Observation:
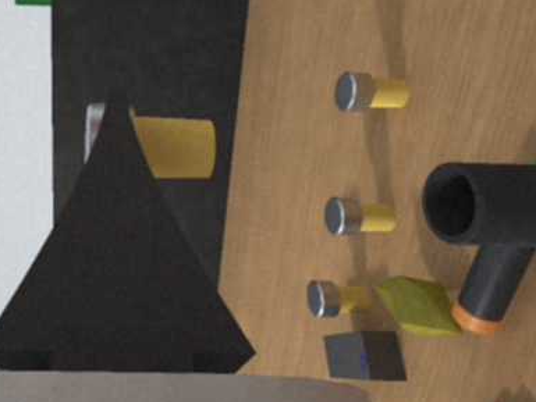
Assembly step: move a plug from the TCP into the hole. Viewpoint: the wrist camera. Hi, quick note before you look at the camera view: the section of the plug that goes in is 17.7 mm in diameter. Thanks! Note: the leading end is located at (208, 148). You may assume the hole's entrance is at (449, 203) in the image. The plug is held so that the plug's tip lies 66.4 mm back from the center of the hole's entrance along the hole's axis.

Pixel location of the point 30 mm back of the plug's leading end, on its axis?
(107, 146)

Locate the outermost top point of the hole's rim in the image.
(448, 169)

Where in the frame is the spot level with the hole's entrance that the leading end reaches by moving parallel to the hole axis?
(430, 154)

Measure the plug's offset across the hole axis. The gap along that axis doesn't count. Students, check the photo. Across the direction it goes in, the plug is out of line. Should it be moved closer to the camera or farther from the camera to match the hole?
Closer

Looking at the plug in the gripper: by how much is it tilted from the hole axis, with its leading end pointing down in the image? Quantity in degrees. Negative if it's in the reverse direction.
0
